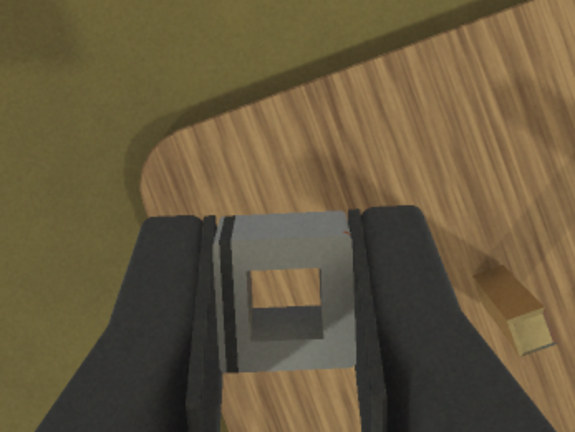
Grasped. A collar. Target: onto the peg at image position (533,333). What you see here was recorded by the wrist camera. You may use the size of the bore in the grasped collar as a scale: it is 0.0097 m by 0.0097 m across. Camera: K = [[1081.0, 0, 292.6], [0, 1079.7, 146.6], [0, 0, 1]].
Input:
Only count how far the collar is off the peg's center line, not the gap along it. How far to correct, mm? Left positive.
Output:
-40 mm
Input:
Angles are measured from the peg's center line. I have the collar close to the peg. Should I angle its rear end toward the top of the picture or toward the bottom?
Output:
Top
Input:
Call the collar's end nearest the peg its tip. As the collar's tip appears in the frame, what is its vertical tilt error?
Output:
Tip tilted up
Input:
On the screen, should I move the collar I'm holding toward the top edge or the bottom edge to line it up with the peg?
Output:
bottom
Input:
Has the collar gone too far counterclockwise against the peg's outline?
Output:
No
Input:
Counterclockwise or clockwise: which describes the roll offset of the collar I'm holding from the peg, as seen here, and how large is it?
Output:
Clockwise, 18°.
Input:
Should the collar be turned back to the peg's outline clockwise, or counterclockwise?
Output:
counterclockwise
